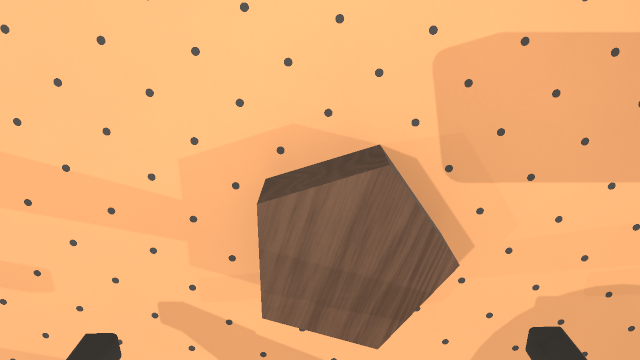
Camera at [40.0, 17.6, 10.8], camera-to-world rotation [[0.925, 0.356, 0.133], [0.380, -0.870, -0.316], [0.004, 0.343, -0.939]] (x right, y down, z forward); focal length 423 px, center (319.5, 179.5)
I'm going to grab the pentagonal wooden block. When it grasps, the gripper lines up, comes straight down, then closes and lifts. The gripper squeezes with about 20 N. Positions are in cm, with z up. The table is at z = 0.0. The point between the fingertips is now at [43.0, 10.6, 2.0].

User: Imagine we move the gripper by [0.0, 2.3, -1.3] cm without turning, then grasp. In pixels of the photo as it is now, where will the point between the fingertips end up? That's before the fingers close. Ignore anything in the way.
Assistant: [356, 241]

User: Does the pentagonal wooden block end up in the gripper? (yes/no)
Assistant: yes

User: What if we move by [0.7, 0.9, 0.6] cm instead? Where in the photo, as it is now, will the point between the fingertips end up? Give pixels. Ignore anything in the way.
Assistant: [366, 340]

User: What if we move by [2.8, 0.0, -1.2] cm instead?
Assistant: [412, 342]
